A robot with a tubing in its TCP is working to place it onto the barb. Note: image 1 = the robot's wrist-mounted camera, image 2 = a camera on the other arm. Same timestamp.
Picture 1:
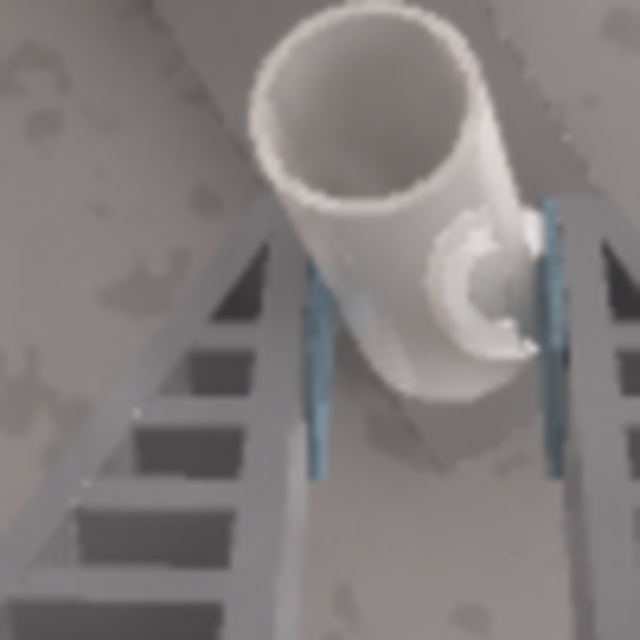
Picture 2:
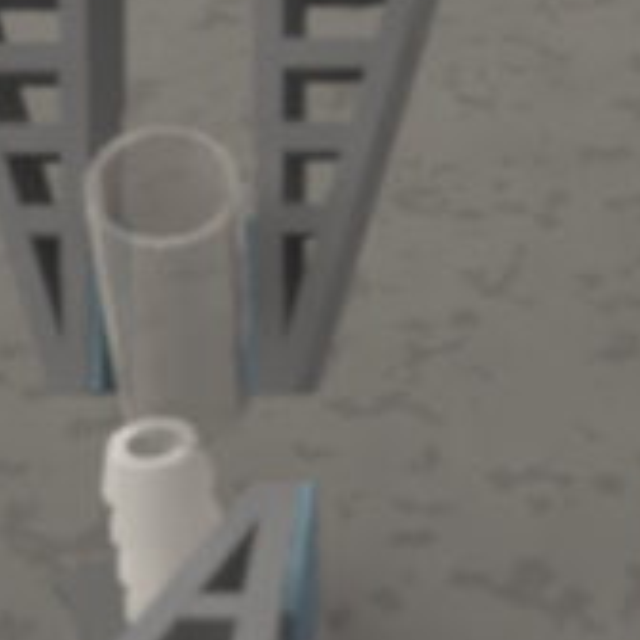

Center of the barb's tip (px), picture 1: (505, 285)
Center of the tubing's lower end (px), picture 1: (450, 311)
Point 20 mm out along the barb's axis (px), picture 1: (513, 296)
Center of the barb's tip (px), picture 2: (152, 442)
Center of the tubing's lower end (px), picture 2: (187, 393)
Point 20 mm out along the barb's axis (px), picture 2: (129, 311)
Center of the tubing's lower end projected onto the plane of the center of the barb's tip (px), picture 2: (194, 434)
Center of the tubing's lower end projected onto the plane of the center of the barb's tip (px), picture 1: (449, 307)
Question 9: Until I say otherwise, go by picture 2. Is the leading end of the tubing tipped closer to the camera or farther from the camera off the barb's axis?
Farther
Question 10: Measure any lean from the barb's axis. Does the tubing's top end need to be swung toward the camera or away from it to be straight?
The top end needs to be swung away from the camera.
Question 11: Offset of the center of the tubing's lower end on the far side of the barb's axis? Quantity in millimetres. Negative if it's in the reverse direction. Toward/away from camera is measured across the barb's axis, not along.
0.3
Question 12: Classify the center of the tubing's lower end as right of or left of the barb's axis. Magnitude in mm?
Right, 5.5 mm
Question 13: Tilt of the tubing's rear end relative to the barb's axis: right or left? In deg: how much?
Right, 1°
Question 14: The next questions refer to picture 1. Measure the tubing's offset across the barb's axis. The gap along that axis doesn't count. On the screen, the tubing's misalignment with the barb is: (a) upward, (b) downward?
(b) downward
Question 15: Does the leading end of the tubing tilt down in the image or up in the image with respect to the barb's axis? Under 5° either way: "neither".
Down
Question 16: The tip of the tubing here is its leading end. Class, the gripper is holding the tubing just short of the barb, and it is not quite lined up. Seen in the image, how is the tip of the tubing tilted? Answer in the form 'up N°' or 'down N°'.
down 24°
